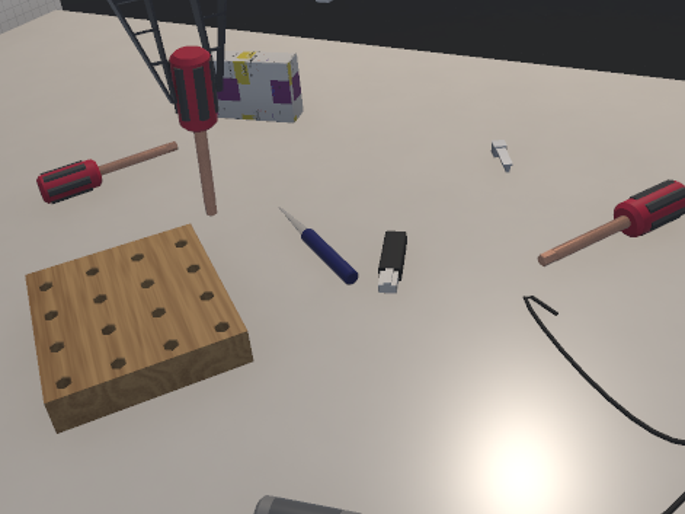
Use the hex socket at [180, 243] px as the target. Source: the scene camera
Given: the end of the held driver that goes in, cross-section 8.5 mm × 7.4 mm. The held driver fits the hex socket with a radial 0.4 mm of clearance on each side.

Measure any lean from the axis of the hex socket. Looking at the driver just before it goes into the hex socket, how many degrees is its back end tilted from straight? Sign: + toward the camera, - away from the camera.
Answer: +5°
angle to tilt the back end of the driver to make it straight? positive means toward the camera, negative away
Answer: -5°
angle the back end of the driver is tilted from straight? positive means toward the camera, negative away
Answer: +5°
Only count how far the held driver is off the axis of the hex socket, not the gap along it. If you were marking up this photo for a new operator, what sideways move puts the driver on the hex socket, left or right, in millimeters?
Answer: Left, 25.3 mm
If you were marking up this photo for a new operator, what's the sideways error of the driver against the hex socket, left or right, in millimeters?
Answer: Right, 25.3 mm
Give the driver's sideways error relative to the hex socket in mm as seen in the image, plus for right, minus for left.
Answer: +25.3 mm
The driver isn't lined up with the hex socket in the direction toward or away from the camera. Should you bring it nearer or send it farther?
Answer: Nearer
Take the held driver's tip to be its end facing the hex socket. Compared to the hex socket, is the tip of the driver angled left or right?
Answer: Left.
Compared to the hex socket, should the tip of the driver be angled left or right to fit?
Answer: Right.
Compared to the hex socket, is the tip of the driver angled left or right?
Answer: Left.
